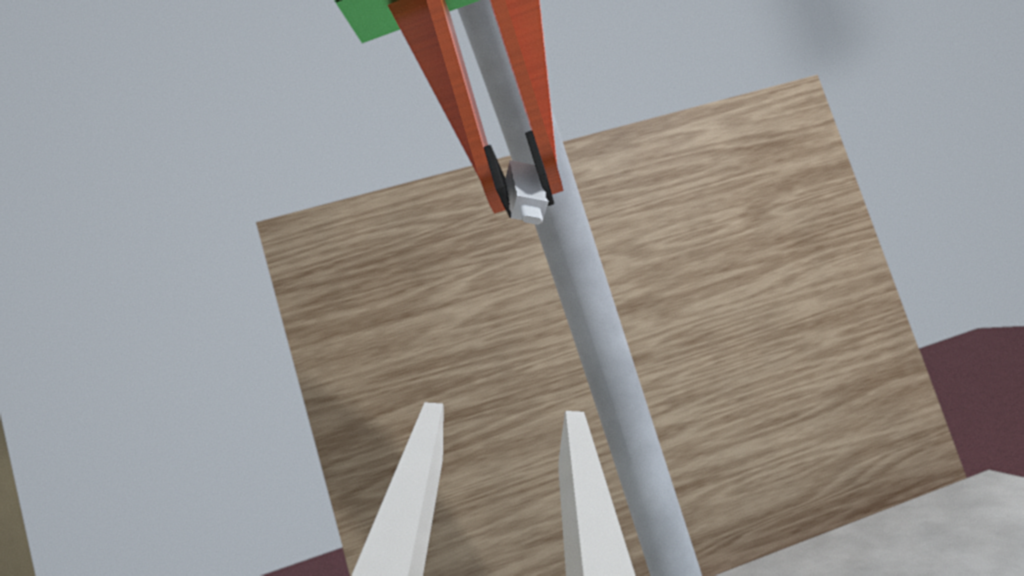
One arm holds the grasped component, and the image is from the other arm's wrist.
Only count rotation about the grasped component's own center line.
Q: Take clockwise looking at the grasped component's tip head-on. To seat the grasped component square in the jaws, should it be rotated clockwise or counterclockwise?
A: counterclockwise

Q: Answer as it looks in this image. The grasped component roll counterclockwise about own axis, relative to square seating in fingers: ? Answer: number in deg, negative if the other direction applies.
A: -31

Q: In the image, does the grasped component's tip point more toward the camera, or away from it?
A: toward

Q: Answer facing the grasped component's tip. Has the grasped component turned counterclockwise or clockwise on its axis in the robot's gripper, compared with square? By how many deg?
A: 31° clockwise

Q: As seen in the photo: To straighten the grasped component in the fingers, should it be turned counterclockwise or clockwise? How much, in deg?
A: 31° counterclockwise
